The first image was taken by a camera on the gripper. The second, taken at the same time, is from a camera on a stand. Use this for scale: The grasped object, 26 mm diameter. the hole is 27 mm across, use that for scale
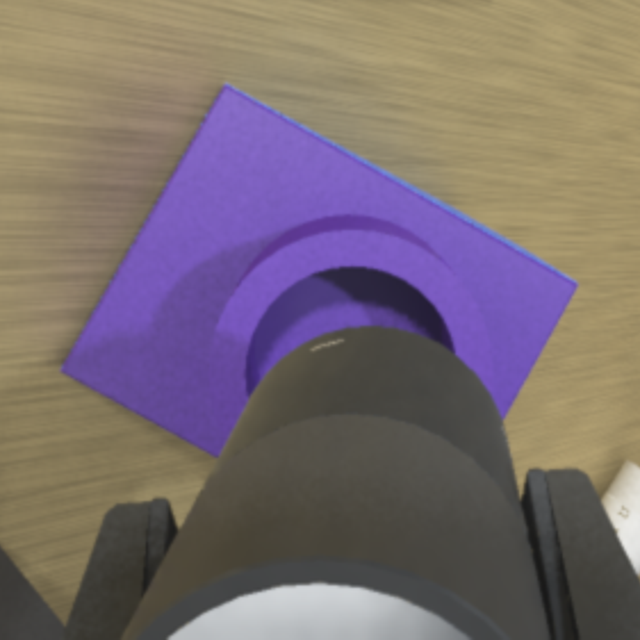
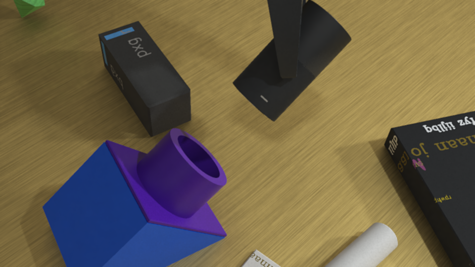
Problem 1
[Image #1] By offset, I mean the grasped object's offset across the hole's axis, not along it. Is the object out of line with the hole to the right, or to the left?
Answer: right

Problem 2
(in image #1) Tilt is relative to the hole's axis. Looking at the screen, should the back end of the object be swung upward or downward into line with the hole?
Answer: upward

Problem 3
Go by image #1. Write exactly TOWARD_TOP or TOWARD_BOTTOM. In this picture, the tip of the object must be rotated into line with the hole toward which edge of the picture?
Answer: TOWARD_BOTTOM

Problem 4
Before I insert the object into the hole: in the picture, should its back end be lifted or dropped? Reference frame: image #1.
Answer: Lifted

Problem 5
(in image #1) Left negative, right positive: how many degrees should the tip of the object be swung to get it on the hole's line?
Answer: -5°
